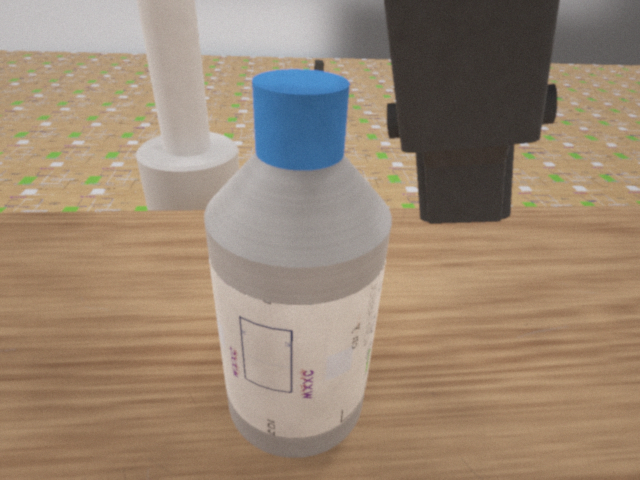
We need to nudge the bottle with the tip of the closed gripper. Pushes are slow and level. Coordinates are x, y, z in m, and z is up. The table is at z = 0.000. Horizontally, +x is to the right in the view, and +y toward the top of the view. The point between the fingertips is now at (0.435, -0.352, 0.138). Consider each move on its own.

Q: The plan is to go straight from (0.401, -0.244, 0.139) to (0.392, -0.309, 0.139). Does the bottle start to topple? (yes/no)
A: yes

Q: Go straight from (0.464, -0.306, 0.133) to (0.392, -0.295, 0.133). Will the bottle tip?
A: Yes.
